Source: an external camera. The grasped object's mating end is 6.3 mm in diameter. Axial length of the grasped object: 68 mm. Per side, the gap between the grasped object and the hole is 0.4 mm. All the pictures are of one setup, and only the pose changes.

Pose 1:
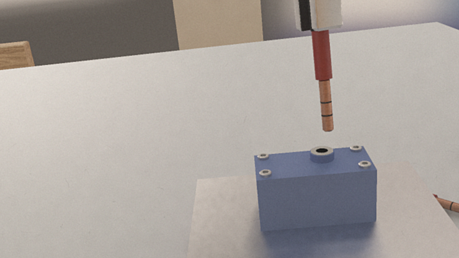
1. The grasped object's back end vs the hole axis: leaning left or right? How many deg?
3° left
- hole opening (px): [321, 150]

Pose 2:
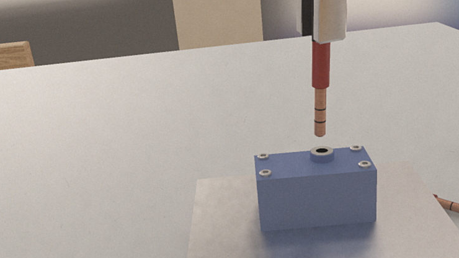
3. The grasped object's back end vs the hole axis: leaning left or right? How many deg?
2° right
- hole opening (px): [321, 150]

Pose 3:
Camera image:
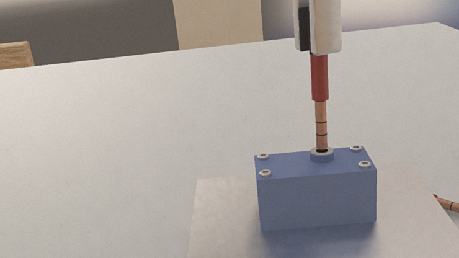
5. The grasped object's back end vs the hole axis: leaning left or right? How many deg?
0°
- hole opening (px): [321, 150]

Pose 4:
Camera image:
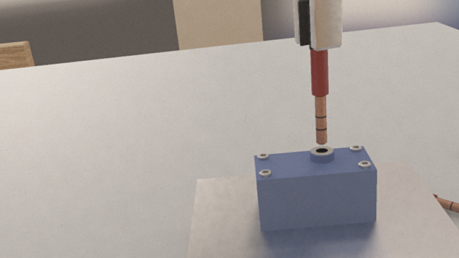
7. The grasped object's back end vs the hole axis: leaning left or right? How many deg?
0°
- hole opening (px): [321, 150]

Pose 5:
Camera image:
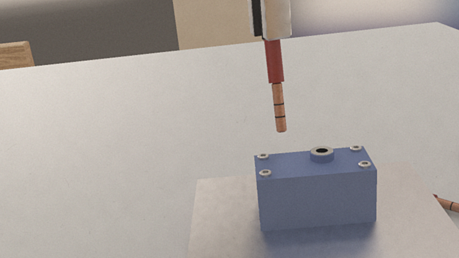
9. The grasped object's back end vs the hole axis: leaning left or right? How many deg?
3° left
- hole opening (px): [321, 150]

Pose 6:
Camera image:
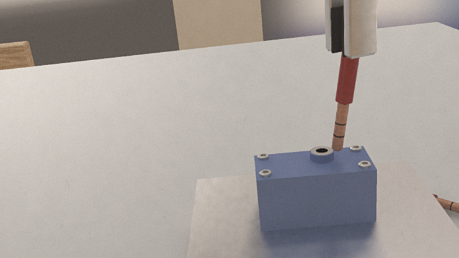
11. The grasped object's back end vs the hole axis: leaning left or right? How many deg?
8° right
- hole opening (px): [321, 150]
